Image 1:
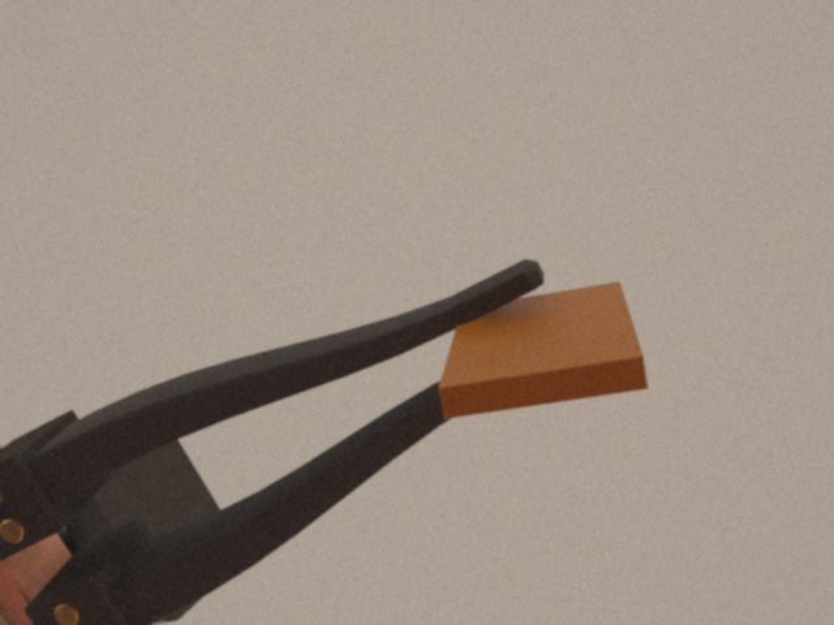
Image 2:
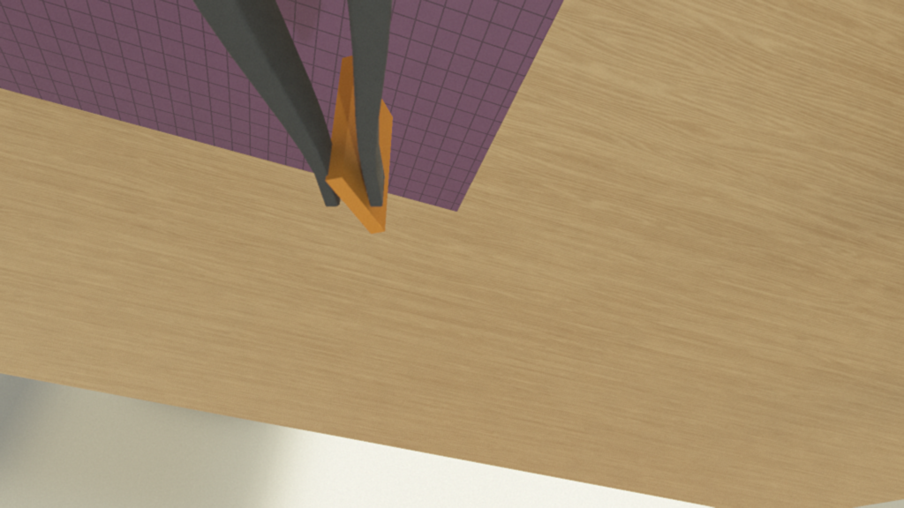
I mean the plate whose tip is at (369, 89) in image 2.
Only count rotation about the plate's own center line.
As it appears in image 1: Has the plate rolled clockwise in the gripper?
yes
